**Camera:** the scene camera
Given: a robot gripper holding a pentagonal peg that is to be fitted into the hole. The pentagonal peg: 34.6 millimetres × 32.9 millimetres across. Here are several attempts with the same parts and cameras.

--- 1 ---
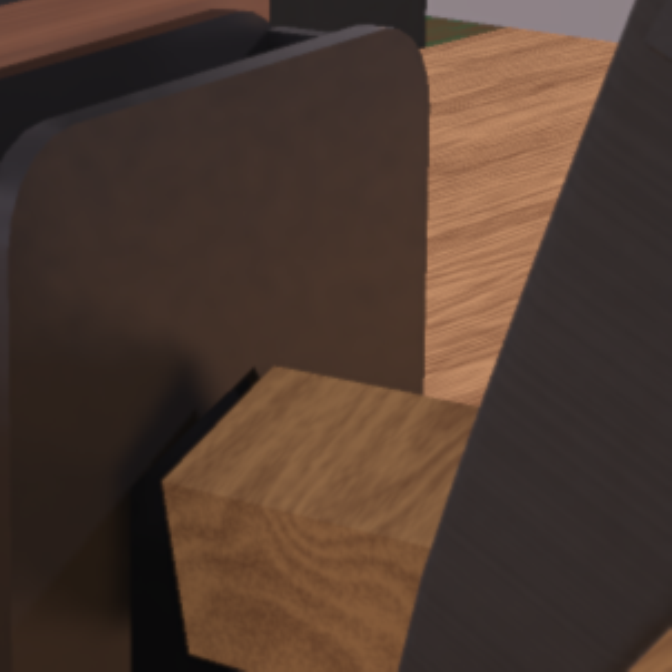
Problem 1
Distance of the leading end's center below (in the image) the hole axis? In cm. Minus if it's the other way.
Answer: -0.49
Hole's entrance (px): x=219, y=552
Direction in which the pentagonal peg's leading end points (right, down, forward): [-0.58, -0.08, 0.81]
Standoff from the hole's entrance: 0.64 cm

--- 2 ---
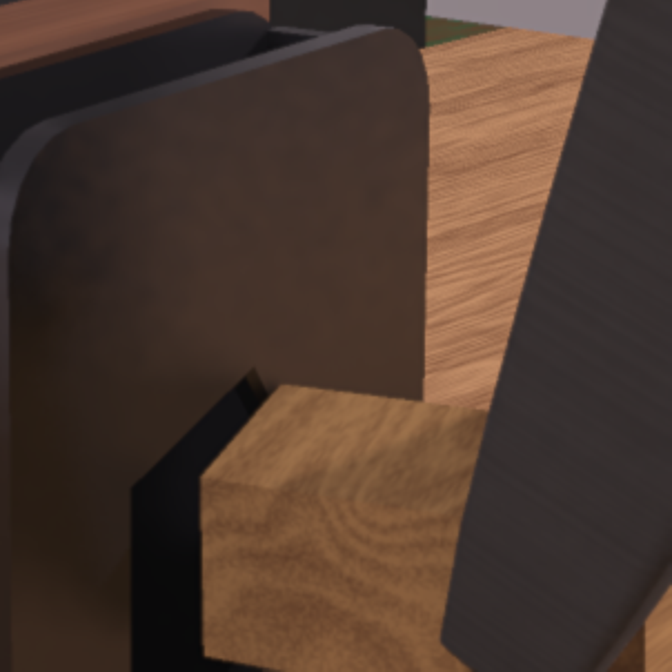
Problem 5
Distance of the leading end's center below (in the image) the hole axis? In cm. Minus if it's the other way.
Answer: -0.33
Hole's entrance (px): x=219, y=552
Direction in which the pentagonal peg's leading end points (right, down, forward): [-0.77, -0.05, 0.64]
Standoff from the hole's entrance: 0.19 cm

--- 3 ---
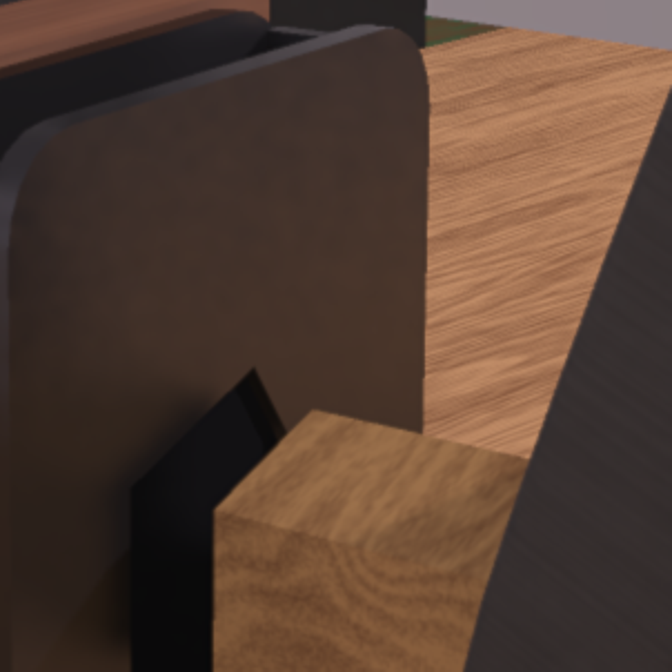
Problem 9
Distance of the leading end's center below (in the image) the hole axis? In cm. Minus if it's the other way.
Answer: -0.10
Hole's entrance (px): x=219, y=552
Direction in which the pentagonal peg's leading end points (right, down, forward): [-0.71, -0.12, 0.70]
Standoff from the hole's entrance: 0.74 cm

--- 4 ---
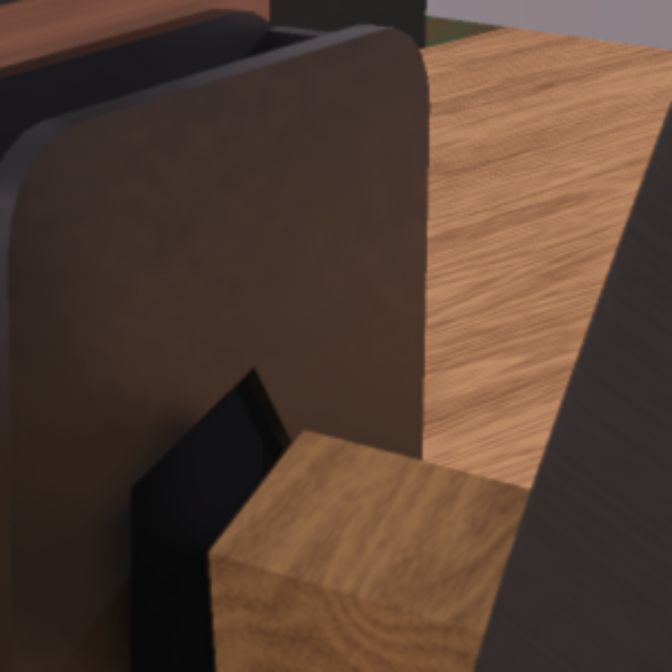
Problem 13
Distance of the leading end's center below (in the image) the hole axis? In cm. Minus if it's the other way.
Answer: 0.11
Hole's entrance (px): x=219, y=552
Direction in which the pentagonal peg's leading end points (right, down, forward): [-0.71, -0.15, 0.69]
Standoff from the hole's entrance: 0.73 cm

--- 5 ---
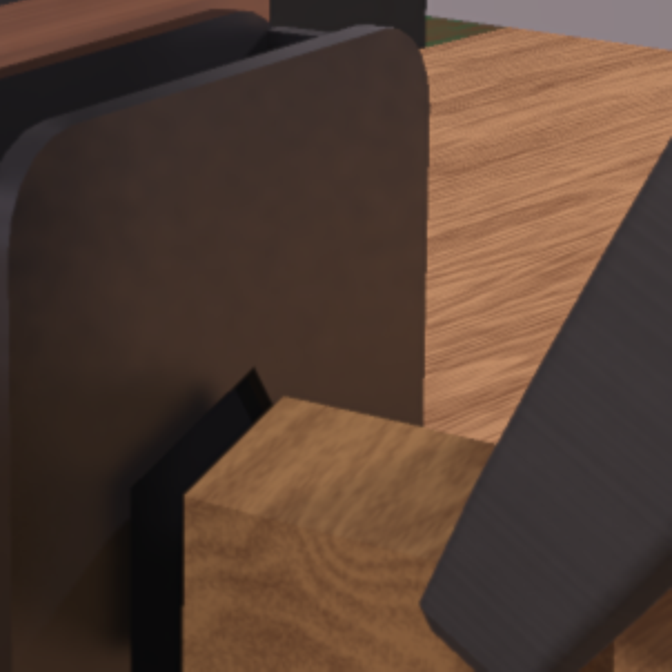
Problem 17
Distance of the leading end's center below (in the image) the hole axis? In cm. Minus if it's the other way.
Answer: -0.15
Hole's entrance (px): x=219, y=552
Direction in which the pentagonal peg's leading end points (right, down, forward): [-0.71, -0.12, 0.70]
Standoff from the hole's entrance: 0.53 cm
